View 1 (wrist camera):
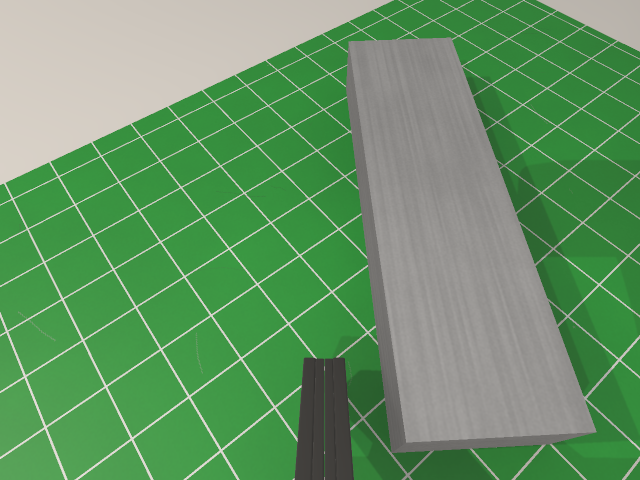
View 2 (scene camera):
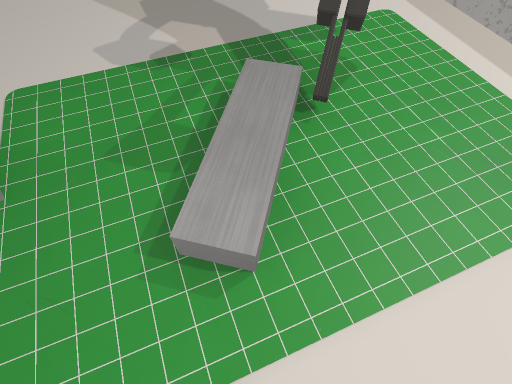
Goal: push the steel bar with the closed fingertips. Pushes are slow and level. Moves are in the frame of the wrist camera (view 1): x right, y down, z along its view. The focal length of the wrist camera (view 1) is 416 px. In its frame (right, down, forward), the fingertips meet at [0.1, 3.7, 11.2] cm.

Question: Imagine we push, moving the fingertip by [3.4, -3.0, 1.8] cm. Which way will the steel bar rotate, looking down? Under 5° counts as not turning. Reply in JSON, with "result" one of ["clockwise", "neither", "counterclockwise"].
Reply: {"result": "counterclockwise"}
